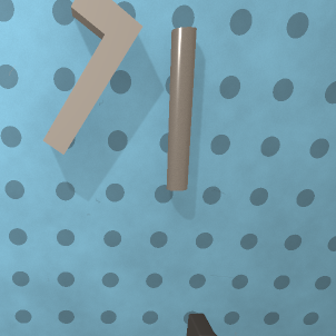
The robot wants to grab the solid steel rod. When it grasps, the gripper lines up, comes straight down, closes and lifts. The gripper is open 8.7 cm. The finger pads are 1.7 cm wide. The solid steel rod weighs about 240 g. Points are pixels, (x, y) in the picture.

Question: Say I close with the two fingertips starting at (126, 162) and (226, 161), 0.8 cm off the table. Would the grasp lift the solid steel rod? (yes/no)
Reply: yes
